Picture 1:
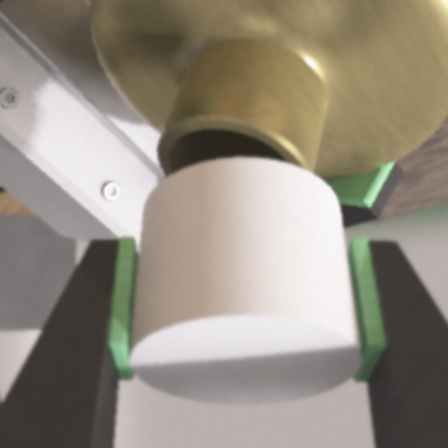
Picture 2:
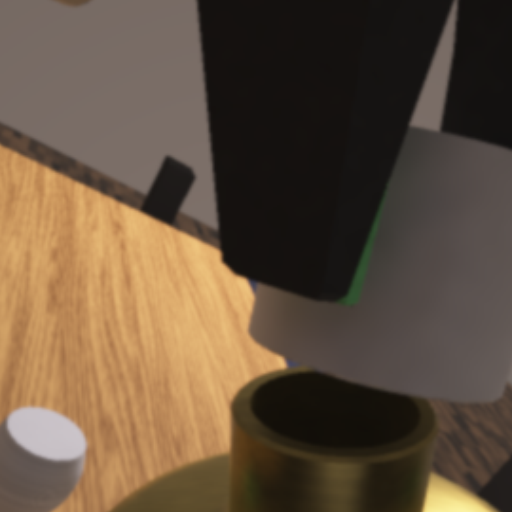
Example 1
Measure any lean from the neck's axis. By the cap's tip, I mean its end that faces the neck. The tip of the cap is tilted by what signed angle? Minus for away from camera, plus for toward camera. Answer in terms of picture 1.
-2°
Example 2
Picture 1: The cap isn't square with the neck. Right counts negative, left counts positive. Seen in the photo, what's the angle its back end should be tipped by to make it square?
15°
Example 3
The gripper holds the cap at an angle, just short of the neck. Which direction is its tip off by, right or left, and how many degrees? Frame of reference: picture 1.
Left, 15 degrees
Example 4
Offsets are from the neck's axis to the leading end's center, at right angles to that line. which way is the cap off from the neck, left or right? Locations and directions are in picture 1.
right
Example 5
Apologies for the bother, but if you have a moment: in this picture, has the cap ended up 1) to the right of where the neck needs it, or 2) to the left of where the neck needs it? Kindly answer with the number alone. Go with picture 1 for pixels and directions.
1
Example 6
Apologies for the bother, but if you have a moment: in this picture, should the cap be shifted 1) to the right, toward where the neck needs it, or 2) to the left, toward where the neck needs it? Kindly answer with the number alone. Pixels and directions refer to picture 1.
2
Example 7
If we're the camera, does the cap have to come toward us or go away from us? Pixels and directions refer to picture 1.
toward us
